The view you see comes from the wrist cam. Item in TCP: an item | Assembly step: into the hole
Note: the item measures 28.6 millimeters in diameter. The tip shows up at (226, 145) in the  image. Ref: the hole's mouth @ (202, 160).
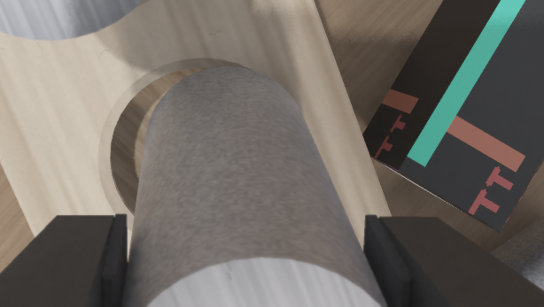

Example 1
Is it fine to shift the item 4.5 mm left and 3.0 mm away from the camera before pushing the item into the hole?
No. Swing the item's rear end 2.5° toward the camera, pivoting on its tip. Then make that move, and slide it straight in.
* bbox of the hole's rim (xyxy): [109, 69, 295, 247]
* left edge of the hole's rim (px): (109, 169)
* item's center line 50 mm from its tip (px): (245, 280)
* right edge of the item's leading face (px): (307, 137)
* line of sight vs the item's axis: 19.0°
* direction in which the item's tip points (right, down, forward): [0.00, -0.26, 0.96]
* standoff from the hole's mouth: 1.9 mm
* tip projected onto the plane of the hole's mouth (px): (226, 142)
